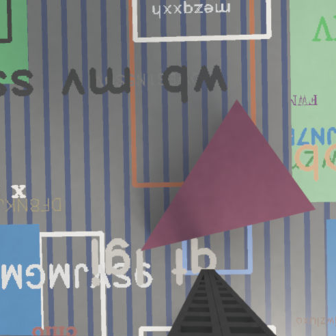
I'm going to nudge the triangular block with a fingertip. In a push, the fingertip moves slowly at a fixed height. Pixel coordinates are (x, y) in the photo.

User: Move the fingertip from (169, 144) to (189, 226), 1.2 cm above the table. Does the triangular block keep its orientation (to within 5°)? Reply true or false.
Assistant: false
